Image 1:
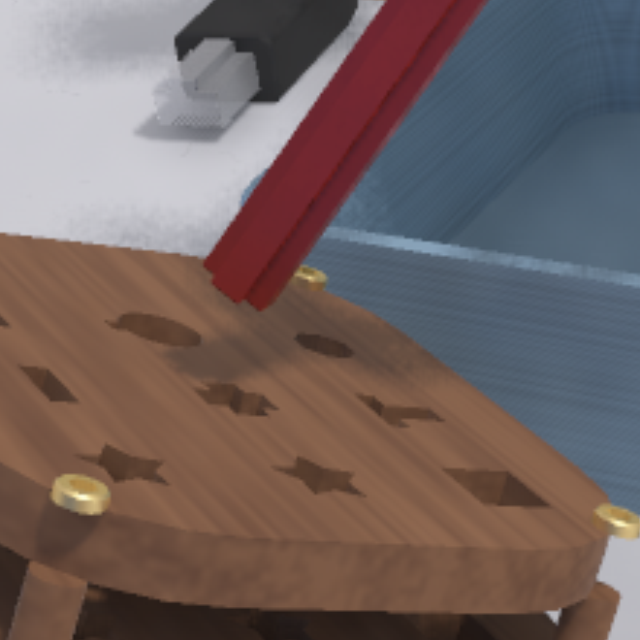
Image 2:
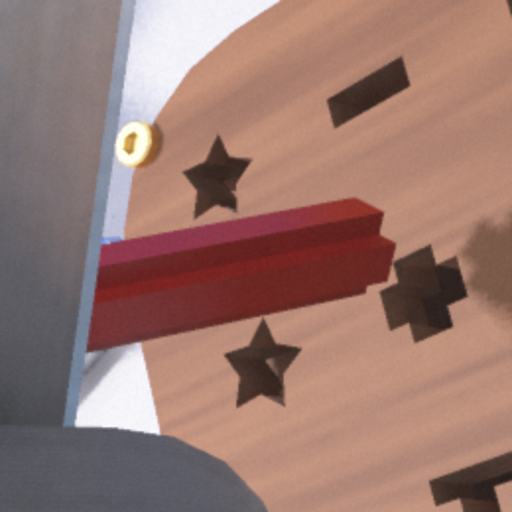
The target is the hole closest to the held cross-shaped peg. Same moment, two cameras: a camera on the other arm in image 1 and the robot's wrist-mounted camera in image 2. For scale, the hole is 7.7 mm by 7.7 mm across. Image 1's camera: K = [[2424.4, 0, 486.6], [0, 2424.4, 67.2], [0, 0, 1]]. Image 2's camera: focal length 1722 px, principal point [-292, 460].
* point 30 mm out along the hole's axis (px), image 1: [322, 102]
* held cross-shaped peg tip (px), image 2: [362, 245]
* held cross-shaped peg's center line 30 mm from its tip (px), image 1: [411, 37]

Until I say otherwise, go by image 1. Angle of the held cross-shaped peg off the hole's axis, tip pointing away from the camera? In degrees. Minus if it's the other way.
9

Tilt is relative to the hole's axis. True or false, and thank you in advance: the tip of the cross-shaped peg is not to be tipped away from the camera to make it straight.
True

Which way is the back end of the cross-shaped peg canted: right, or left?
It's canted right.

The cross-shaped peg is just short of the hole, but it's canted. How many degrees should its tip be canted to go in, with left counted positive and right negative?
-17°
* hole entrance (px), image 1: [235, 399]
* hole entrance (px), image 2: [422, 294]
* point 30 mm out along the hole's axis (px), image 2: [187, 248]
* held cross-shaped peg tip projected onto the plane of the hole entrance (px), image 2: [438, 261]
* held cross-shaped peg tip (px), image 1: [236, 285]

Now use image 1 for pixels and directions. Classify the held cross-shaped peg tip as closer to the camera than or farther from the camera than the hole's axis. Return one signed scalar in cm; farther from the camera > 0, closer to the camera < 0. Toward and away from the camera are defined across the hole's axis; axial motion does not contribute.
0.08

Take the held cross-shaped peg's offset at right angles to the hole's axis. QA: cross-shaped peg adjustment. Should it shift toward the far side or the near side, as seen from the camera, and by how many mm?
Near side, 0.8 mm
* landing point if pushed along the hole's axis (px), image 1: [206, 388]

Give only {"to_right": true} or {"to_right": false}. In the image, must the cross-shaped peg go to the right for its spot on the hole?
{"to_right": true}
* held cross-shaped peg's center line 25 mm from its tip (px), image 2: [110, 295]

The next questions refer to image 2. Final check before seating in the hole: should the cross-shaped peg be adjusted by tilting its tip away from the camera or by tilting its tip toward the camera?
It should be adjusted by tilting its tip 8° away from the camera.

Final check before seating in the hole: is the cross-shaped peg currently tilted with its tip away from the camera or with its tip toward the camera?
It is tilted with its tip 8° toward the camera.
